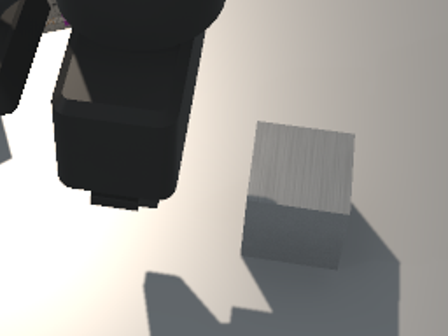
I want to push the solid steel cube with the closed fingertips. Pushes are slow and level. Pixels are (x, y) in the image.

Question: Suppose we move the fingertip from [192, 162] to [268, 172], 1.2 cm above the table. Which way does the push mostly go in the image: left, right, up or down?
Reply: right

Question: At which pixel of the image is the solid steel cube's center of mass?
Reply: [297, 195]

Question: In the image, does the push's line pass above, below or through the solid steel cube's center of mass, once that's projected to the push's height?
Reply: Above it

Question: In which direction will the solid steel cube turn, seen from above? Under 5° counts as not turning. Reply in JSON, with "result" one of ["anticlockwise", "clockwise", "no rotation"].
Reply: {"result": "clockwise"}
